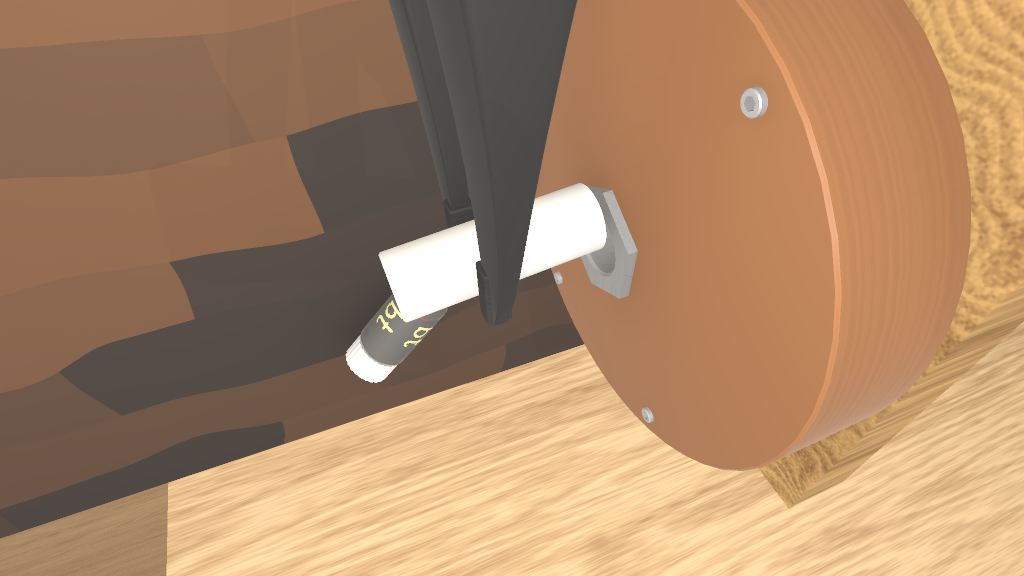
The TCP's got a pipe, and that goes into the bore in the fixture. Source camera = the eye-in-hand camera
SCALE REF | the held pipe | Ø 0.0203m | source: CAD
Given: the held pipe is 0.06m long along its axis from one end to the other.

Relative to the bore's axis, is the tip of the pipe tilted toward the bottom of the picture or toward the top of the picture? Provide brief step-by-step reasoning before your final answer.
Tip at (588, 216)
50 mm back along its center line: (427, 275)
If it were straight, that would be at (424, 266)
The difference has a component of 8.8 px toward the bottom of the picture
At about 3.68 px/mm, that's 8.8 / 3.68 = 2.4 mm
Its tail end leans asin(2.4 / 50) = 3° that way, so its tip points toward the top of the picture
Final answer: Up
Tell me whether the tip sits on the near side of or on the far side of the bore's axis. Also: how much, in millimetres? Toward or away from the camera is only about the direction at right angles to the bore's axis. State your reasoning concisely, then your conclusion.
Tip at (588, 216), bore at (596, 241)
Gap along the axis ≈ 2.2 mm
Pushed straight in, it lands at (595, 214)
Its miss has a component of 6.8 px to the near side
Scale that way ≈ 1.39 px/mm
Offset = 6.8 / 1.39 = 4.9 mm
Final answer: 4.9 mm to the near side
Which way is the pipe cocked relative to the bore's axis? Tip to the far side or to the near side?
Near side
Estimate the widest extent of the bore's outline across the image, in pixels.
67
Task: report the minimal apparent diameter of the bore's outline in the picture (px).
27
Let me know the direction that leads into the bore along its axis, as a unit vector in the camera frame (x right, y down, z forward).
[0.92, -0.30, 0.24]
